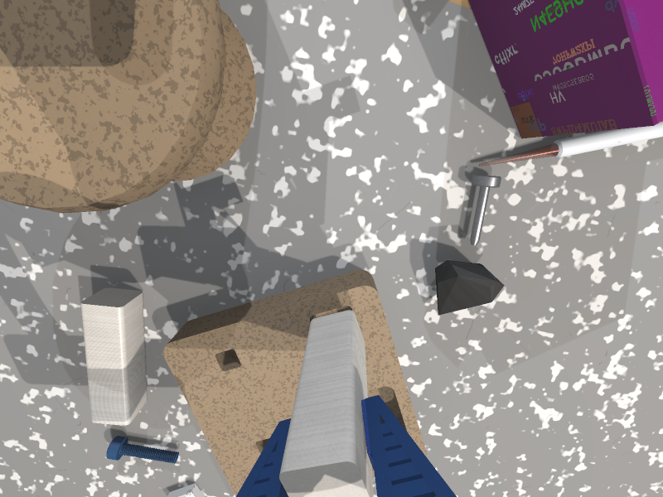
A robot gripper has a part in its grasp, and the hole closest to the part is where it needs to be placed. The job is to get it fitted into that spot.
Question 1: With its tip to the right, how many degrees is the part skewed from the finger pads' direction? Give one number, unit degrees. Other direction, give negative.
5
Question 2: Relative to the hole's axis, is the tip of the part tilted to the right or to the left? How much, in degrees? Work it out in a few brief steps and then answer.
Tip at (337, 333)
50 mm back along its center line: (330, 437)
If it were straight, that would be at (341, 423)
The difference has a component of 10.8 px to the left
At about 3.53 px/mm, that's 10.8 / 3.53 = 3.1 mm
Its back end leans asin(3.1 / 50) = 4° that way, so its tip points to the right
Answer: Right, 4°
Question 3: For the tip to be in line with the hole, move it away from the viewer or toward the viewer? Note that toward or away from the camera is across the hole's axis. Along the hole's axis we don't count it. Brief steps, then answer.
Tip at (337, 333), hole at (335, 329)
Gap along the axis ≈ 9.0 mm
Pushed straight in, it lands at (337, 323)
Its miss has a component of 6.4 px toward the viewer
Scale that way ≈ 1.99 px/mm
Offset = 6.4 / 1.99 = 3.2 mm
Answer: Away
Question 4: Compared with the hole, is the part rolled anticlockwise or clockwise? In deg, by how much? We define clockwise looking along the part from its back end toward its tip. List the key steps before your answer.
Across its tip, its midline runs from (316, 338) to (359, 328)
Matched to the hole, that would run from (316, 338) to (359, 328)
So it's rolled about 0°
Answer: 0°
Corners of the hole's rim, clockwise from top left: (308, 316), (350, 304), (362, 342), (321, 353)
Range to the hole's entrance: 15.6 cm
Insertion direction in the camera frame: [0.00, -0.26, 0.96]
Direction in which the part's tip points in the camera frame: [0.06, -0.36, 0.93]
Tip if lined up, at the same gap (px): (336, 339)
